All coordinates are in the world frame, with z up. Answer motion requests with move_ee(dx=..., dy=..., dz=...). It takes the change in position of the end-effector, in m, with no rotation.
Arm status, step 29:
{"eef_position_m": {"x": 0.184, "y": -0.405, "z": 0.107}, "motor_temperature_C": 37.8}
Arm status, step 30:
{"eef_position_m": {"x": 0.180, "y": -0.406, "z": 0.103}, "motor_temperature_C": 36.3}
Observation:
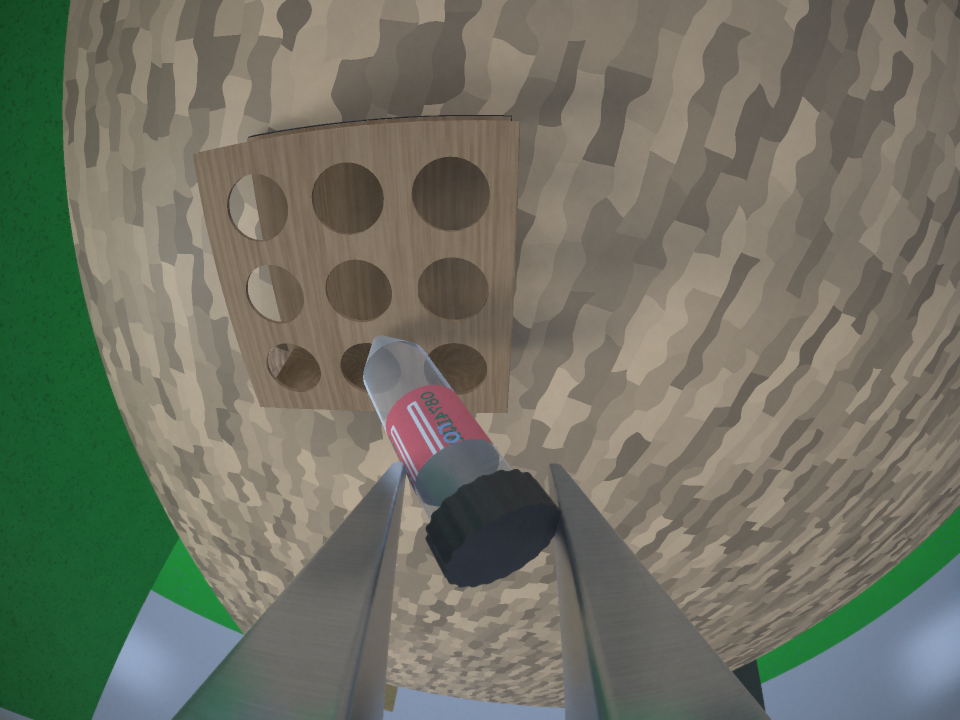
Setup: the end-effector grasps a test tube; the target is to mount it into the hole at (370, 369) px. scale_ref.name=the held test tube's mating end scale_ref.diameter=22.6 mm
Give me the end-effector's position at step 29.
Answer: {"x": 0.184, "y": -0.405, "z": 0.107}
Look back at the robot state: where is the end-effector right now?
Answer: {"x": 0.180, "y": -0.406, "z": 0.103}
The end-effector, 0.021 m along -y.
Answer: move_ee(dx=0.000, dy=-0.021, dz=0.000)
